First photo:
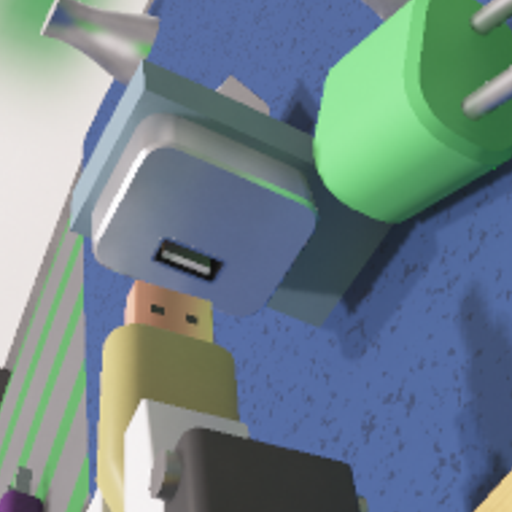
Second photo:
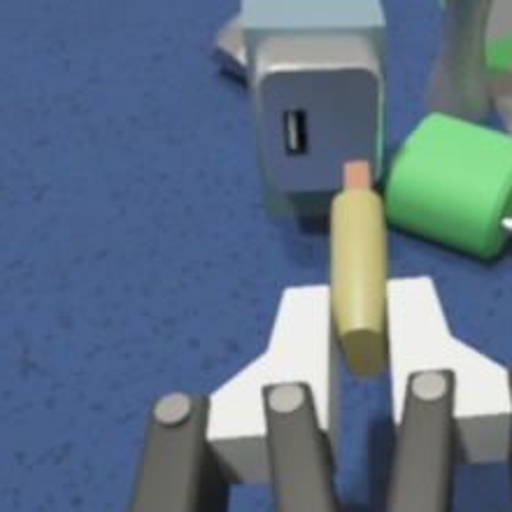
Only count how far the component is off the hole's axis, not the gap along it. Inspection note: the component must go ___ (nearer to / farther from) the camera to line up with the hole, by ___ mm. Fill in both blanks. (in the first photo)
Farther from, 15.7 mm

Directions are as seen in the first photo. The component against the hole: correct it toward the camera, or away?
away

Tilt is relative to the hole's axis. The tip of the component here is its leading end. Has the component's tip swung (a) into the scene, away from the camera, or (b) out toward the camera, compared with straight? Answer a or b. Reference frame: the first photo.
b

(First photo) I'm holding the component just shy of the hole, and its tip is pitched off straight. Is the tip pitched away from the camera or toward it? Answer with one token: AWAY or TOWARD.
TOWARD

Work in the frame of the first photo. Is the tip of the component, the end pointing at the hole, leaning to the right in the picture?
Yes

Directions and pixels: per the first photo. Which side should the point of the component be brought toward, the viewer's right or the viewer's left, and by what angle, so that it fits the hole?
The viewer's left, 3°

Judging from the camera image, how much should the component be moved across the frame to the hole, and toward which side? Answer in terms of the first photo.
3.9 mm toward the right

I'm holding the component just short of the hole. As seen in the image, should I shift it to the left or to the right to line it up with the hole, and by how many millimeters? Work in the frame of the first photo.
To the right, 3.9 mm

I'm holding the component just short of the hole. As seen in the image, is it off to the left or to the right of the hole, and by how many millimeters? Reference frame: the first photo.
To the left, 3.9 mm

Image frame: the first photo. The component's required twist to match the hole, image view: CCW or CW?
CW

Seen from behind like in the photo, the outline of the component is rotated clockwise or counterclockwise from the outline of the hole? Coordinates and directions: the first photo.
counterclockwise

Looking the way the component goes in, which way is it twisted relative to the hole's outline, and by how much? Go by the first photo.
Counterclockwise, 6°
